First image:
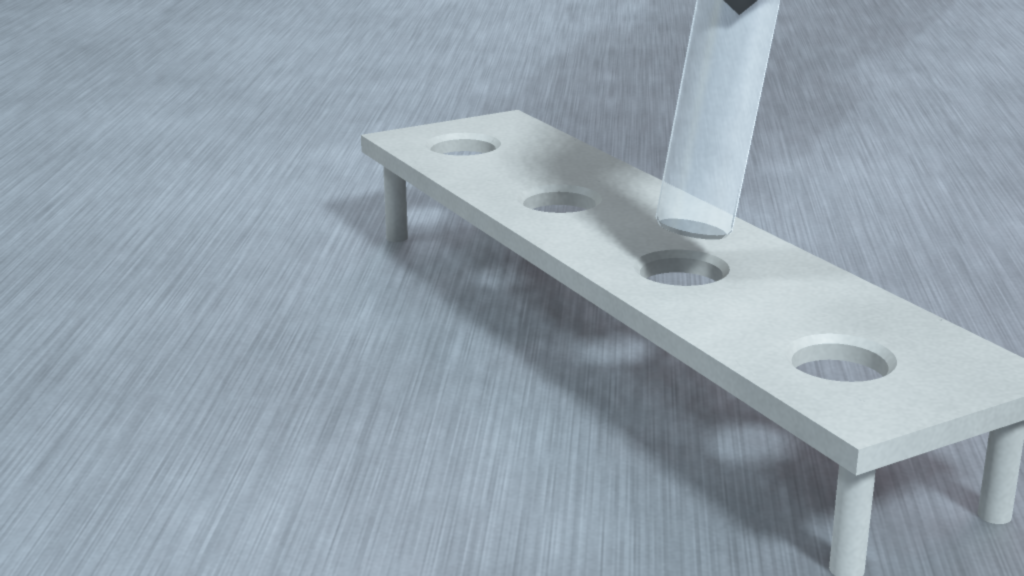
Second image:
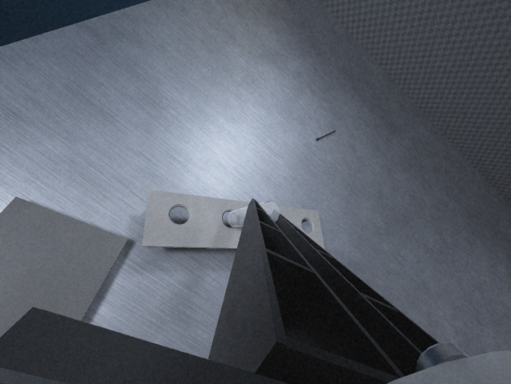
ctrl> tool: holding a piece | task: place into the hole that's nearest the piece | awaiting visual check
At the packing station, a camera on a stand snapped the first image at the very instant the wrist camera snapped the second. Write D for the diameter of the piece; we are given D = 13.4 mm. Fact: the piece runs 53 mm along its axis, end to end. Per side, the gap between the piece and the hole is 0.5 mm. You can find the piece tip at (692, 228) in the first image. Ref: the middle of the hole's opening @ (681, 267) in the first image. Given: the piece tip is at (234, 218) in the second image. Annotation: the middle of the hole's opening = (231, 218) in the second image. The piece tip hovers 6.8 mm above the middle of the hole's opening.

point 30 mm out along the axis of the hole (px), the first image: (689, 99)
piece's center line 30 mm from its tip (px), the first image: (726, 57)
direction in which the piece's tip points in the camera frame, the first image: [-0.15, 0.94, 0.30]
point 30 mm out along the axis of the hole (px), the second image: (247, 208)
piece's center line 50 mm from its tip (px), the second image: (267, 212)
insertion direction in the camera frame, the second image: [-0.47, 0.36, 0.81]
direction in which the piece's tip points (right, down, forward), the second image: [-0.48, 0.18, 0.86]
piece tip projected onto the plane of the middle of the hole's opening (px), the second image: (231, 221)
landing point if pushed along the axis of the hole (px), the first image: (691, 265)

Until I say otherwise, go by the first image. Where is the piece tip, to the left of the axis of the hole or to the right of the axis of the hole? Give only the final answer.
right

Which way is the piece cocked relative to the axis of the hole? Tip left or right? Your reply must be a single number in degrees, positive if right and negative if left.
-8

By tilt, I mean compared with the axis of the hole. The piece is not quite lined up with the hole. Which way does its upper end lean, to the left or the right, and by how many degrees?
To the right, 8°

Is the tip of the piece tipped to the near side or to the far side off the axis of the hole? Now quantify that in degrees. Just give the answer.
near side, 7°

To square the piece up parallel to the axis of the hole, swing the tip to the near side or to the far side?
far side

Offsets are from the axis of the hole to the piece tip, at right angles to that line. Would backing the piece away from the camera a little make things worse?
Yes

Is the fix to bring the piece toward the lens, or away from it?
Toward the lens, 1.0 mm.

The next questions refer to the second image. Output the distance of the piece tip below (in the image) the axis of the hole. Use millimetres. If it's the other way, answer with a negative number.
1.9

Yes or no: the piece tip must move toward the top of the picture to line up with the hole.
yes
